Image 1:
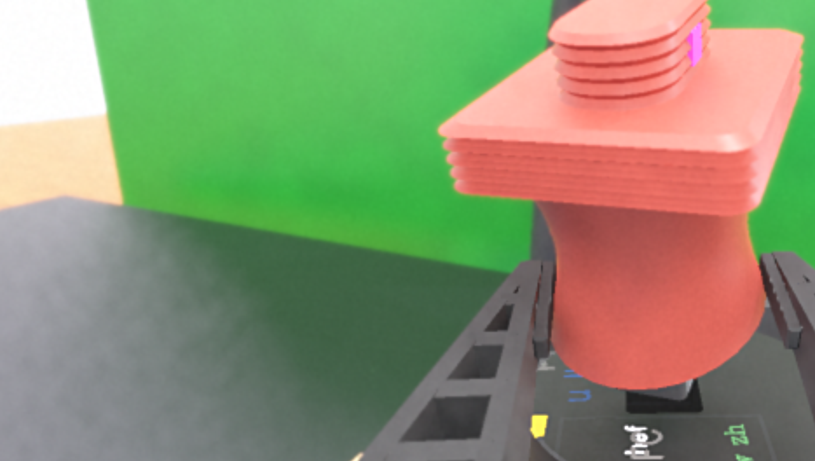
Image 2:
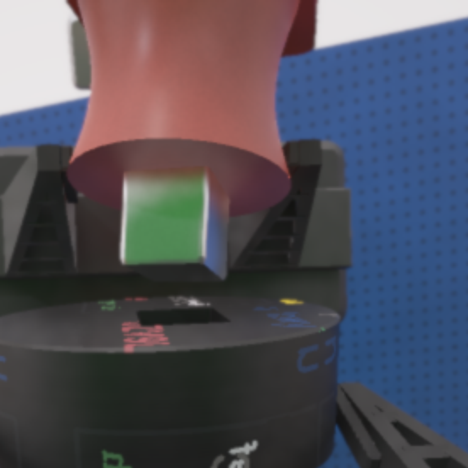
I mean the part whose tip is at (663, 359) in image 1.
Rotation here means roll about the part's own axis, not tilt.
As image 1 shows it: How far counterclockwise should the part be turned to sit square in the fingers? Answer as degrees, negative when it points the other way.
21
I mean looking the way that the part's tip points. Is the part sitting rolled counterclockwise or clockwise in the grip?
Clockwise
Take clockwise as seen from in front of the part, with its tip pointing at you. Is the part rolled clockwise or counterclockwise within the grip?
Counterclockwise
